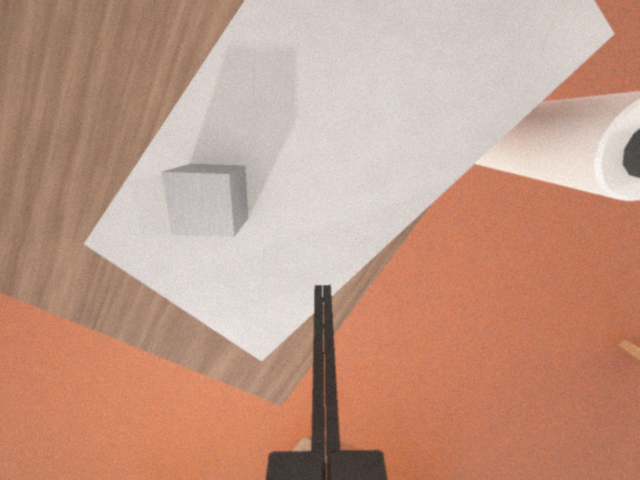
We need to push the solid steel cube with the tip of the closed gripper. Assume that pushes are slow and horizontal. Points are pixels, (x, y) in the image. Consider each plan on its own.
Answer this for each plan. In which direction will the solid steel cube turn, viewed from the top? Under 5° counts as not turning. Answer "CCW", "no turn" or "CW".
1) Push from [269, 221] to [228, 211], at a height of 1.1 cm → CW
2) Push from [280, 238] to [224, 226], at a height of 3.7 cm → CW
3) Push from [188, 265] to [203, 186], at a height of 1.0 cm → CW
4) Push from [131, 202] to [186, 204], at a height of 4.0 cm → no turn
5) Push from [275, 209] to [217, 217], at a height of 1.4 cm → CW
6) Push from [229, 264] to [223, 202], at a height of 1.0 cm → CCW
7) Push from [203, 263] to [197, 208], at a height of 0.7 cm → CW
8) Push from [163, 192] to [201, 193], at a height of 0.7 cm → no turn
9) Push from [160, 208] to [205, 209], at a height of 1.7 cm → CCW
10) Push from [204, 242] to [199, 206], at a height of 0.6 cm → CW
